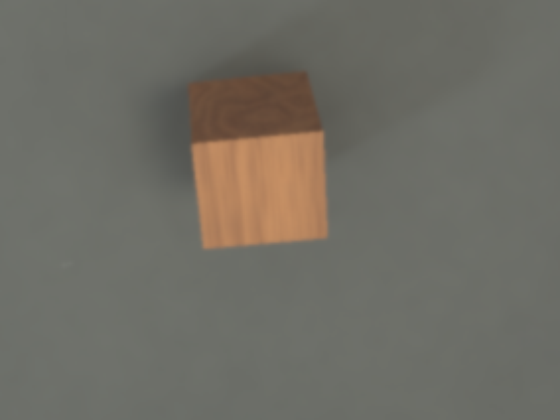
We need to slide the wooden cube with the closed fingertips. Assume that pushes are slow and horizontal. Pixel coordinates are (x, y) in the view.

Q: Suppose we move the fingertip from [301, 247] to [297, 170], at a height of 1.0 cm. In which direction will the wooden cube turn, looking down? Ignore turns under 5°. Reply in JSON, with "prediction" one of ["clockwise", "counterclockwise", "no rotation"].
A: {"prediction": "counterclockwise"}

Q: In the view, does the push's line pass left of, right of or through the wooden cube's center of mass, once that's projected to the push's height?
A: Right of it

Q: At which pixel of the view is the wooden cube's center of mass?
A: [256, 158]
